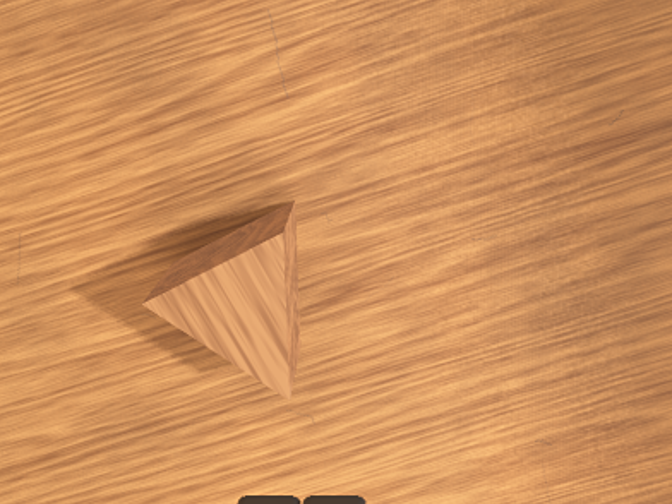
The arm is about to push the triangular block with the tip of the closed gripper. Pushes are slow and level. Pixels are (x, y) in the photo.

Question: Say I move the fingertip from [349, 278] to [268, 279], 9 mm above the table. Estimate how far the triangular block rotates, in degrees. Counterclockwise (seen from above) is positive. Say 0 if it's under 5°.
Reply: 0

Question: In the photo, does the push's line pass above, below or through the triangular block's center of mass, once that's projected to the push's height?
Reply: Through it

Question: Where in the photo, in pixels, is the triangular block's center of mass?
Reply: [248, 291]

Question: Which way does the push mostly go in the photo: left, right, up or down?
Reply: left
